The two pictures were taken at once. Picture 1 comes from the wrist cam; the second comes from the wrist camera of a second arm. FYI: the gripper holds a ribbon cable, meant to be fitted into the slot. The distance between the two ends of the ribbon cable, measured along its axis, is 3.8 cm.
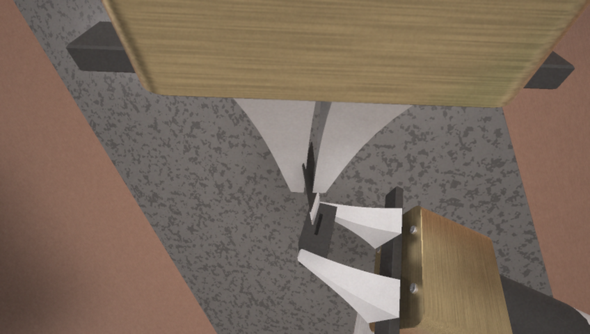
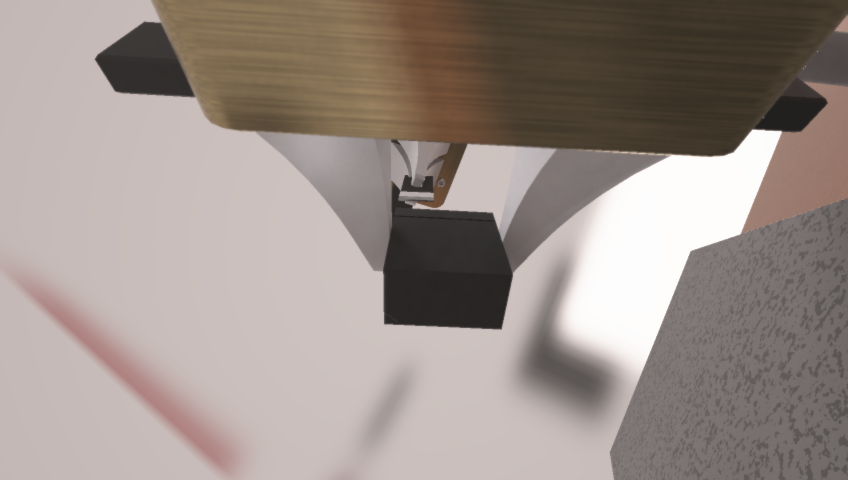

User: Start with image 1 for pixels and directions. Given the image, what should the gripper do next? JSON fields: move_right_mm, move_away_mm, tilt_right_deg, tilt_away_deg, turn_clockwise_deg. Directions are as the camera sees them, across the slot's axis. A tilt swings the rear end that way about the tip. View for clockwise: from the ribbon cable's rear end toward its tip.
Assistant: {"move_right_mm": 1.8, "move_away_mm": 8.5, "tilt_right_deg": 7, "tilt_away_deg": -1, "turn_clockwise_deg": -1}

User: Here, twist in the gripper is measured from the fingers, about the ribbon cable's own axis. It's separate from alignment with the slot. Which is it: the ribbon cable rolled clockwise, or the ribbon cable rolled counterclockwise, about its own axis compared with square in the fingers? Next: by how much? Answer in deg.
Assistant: Clockwise, 16.4°
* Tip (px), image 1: (316, 213)
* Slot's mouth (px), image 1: (318, 223)
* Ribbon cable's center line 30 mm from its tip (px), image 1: (309, 168)
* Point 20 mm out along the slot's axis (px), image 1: (320, 203)
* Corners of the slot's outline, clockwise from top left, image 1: (320, 213), (323, 213), (317, 235), (314, 234)
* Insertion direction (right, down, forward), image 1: [0.01, 0.66, 0.75]
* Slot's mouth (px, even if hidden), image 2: (442, 234)
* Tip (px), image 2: (416, 200)
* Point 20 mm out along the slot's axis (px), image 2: (440, 206)
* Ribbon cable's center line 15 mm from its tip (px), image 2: (417, 189)
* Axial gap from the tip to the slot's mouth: 24.5 mm
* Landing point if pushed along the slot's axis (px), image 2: (412, 234)
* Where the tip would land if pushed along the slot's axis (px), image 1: (314, 237)
